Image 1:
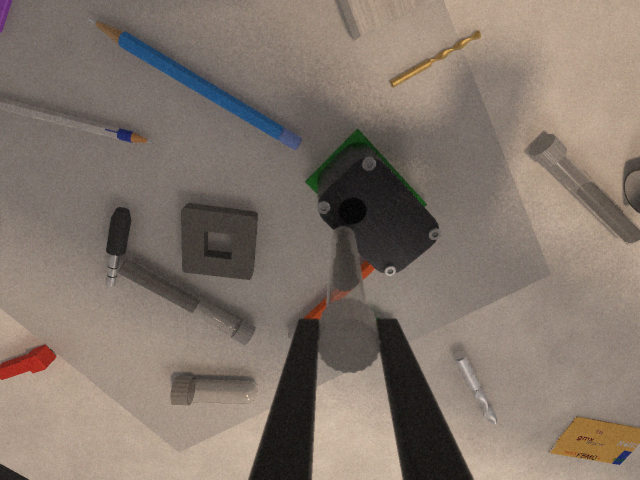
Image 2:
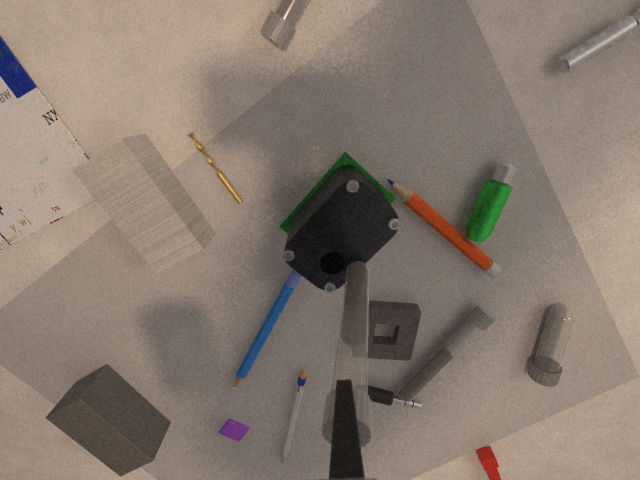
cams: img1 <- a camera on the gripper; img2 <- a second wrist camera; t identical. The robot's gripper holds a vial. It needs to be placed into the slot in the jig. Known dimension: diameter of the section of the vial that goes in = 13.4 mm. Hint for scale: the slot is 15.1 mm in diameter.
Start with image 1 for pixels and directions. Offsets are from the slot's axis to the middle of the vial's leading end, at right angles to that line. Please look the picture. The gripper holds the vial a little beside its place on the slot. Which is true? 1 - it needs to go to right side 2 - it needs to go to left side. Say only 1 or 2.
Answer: 1
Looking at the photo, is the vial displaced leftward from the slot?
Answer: Yes
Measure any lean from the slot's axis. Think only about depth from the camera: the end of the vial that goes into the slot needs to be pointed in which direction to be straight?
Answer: Toward the camera
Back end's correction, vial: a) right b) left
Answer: a
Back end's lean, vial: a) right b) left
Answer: b
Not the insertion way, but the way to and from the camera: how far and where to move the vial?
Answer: 13 mm closer to the camera
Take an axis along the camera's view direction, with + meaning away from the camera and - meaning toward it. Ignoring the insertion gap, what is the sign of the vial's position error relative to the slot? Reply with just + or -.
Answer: +
